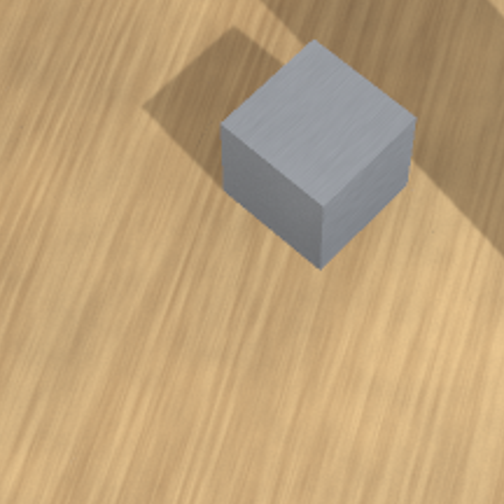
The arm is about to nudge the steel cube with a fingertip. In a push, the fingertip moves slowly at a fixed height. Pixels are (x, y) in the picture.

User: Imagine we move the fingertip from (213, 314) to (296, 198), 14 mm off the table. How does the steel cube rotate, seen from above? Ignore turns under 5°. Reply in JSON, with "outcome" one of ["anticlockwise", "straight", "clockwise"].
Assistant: {"outcome": "straight"}
